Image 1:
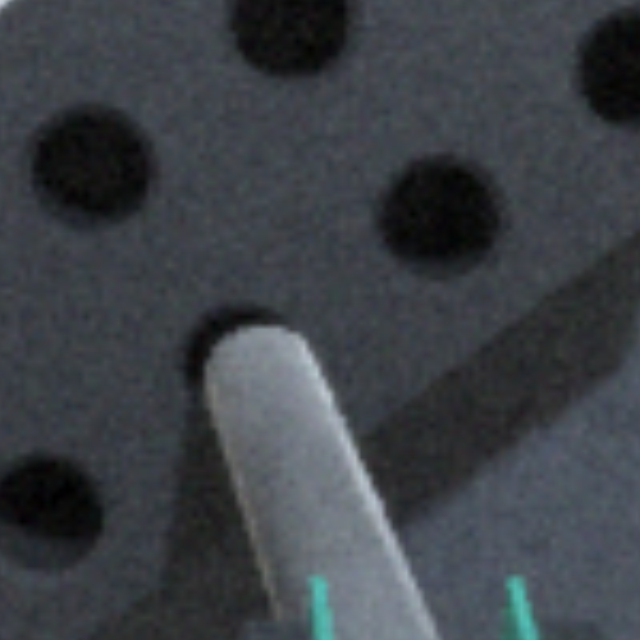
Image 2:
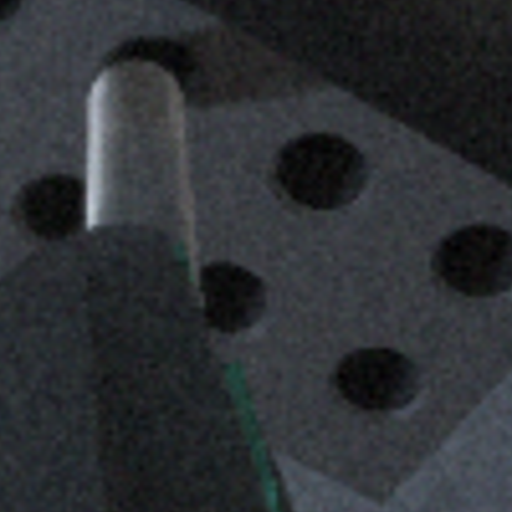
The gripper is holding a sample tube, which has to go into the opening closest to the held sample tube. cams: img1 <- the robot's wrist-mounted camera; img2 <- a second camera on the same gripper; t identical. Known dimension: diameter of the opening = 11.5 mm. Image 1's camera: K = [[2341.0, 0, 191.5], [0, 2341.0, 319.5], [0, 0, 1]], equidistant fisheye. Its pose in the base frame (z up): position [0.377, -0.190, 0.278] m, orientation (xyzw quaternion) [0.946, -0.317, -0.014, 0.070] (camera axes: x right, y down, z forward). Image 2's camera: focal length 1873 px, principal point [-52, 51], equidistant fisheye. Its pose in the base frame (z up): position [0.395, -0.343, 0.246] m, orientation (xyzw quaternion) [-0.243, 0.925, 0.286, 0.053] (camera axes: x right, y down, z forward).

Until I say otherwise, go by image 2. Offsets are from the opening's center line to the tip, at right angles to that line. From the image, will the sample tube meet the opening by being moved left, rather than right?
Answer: No
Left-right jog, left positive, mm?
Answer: -1 mm
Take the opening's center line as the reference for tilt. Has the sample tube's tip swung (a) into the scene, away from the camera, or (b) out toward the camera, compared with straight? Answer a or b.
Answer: a
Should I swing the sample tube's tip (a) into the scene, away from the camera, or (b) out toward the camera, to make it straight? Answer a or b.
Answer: b
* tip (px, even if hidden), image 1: [259, 376]
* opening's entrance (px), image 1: [241, 373]
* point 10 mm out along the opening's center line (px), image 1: [245, 390]
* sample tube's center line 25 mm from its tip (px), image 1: [302, 489]
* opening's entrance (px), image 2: [153, 83]
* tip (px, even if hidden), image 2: [135, 100]
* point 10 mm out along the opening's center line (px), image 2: [141, 127]
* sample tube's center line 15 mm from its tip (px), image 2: [137, 149]
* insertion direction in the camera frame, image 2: [0.24, -0.50, 0.83]
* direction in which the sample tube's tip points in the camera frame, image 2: [0.08, -0.34, 0.94]
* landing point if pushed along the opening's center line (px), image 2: [143, 75]
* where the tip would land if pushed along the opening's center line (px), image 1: [256, 366]
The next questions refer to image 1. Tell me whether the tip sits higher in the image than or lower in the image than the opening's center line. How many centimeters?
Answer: 0.1 cm higher
